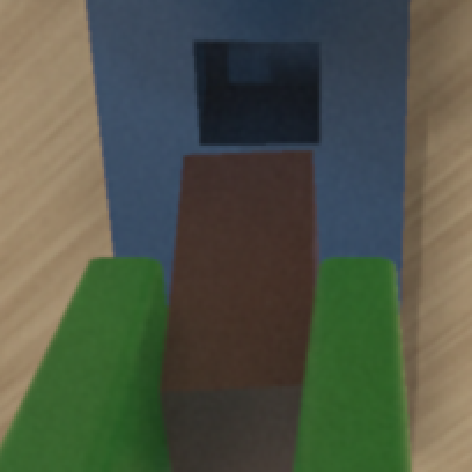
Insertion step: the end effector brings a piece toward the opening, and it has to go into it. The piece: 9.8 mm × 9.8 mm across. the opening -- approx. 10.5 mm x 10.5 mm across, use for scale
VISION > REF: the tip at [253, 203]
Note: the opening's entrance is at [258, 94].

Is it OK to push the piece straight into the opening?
No. Turn the piece 2° clockwise, as seen from its tail end. Then guide it straight in.
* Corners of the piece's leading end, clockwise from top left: [183, 154], [313, 149], [319, 250], [195, 255]
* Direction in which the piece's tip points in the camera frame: [-0.06, -0.62, 0.79]
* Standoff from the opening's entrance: 15.2 mm
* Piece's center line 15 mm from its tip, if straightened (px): [245, 331]
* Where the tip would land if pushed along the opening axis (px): [259, 97]
